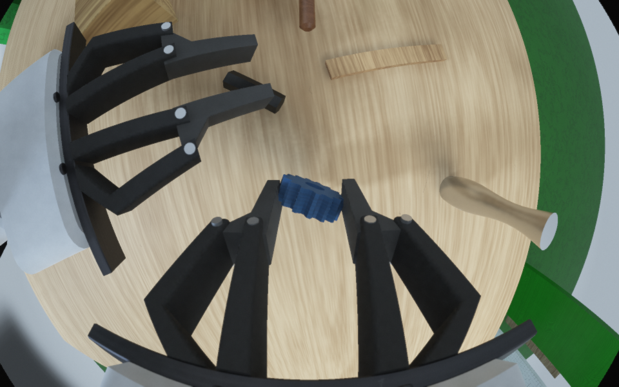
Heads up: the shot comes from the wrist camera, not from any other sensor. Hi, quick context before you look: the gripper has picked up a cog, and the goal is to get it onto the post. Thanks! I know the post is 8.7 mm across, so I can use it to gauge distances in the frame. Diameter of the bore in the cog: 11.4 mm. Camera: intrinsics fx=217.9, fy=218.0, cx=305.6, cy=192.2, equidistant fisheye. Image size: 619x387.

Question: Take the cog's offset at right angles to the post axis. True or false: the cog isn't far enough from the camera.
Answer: False
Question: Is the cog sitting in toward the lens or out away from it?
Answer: out
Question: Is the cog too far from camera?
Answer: Yes
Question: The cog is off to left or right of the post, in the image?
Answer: Right
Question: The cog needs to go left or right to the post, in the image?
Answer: Left
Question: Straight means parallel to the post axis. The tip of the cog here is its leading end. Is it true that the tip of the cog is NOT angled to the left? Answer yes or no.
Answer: yes
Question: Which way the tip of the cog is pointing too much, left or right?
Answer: It points too much to the right.
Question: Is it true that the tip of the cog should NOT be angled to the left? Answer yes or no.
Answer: no
